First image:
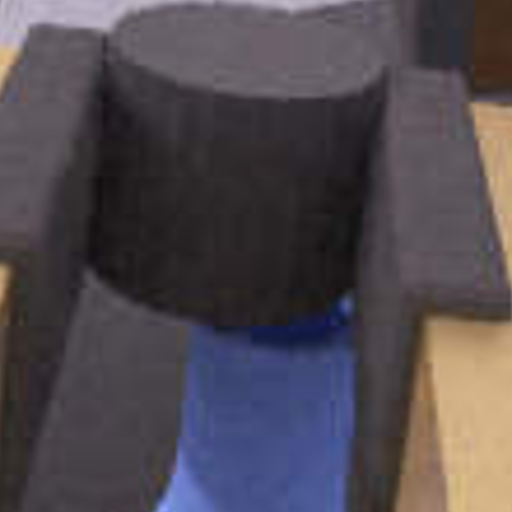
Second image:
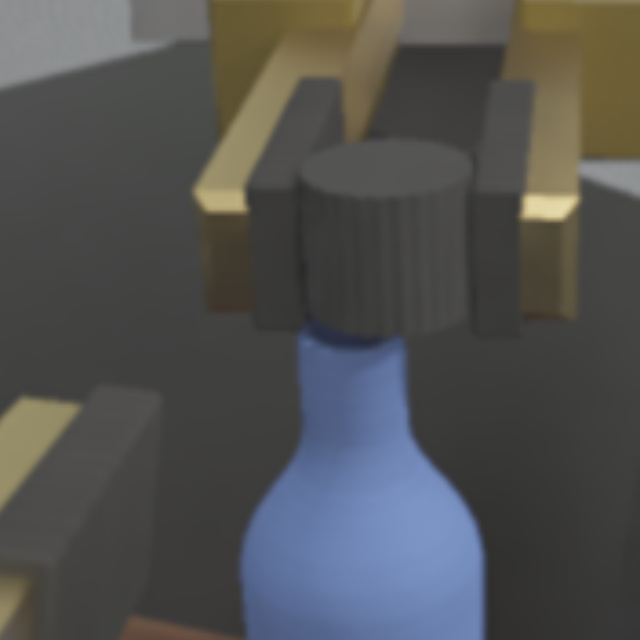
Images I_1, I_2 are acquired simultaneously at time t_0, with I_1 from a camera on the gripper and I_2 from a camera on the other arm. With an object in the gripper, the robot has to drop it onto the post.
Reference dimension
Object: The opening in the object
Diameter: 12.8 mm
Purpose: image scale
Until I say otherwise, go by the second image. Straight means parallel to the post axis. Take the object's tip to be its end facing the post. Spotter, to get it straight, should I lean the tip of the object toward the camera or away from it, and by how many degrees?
Away from the camera, 2°
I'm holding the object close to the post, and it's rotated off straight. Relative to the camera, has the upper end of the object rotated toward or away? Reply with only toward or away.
away
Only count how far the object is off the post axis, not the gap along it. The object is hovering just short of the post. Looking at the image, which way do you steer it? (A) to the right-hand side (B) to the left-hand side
B
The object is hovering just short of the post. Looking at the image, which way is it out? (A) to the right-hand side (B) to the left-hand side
A
